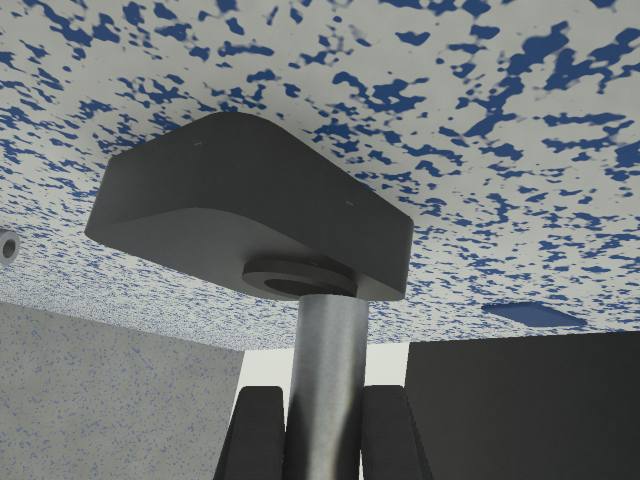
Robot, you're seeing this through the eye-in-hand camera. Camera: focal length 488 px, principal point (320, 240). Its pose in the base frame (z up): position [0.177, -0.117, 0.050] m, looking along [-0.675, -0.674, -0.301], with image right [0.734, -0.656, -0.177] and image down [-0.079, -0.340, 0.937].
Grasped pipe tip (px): (334, 301)
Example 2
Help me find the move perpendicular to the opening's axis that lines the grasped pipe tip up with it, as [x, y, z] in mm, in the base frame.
[-10.9, 2.7, 0.0]
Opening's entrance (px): (298, 289)
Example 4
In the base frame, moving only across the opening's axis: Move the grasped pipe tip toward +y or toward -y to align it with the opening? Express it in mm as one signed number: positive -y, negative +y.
-3
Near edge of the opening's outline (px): (298, 281)
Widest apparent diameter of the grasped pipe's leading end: 70 px
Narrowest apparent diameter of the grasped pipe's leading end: 13 px
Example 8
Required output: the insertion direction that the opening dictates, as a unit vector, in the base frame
[0.00, 0.00, -1.00]
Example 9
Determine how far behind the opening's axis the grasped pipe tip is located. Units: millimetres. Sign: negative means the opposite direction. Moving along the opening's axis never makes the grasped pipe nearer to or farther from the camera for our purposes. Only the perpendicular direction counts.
-6
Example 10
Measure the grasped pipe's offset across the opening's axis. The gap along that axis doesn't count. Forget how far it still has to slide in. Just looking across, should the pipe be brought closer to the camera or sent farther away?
farther away
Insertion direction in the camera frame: [0.18, -0.94, 0.30]
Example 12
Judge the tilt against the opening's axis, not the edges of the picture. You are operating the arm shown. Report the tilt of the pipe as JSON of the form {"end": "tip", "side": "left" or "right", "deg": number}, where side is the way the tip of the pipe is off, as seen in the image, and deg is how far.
{"end": "tip", "side": "left", "deg": 5}
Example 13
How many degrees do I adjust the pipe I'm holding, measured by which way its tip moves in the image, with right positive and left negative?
5°
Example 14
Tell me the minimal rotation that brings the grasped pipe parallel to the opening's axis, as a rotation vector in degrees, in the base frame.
[-4, -3, 0]
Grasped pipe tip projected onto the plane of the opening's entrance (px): (336, 291)
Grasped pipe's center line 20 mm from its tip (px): (327, 383)
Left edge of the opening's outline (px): (263, 282)
